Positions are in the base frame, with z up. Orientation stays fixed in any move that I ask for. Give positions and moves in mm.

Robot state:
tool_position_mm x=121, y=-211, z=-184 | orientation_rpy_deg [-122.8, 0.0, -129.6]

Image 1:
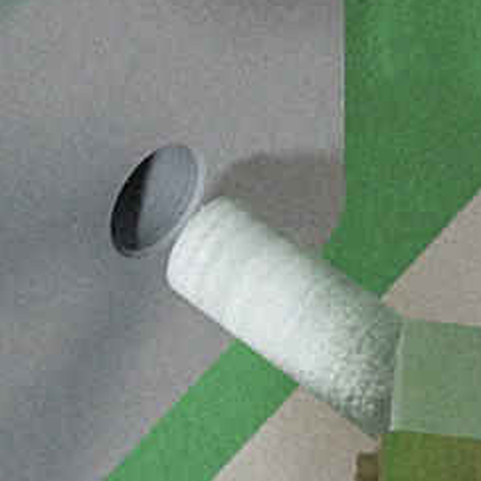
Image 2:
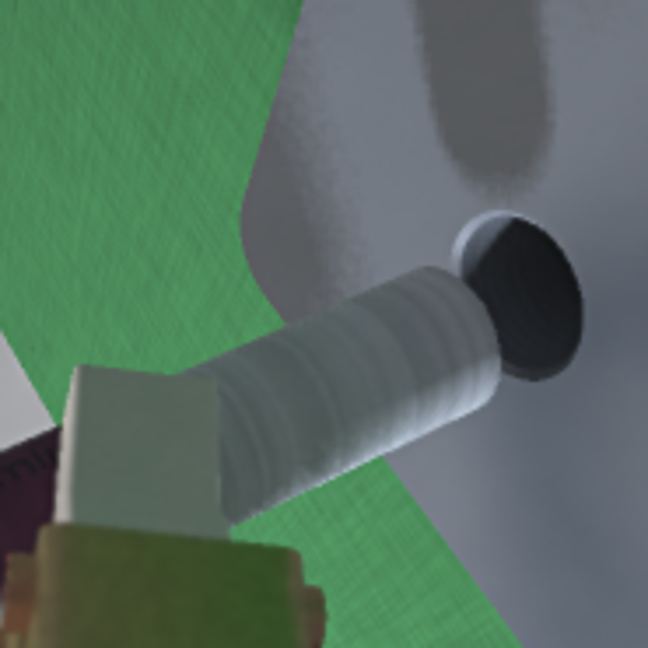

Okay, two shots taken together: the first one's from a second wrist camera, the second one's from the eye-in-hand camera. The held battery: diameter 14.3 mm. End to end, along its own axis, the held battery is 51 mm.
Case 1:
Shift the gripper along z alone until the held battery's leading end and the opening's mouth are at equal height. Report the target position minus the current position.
x=0, y=0, z=-9
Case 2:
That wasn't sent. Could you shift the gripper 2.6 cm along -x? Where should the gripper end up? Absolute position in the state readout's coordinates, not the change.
x=95, y=-211, z=-184
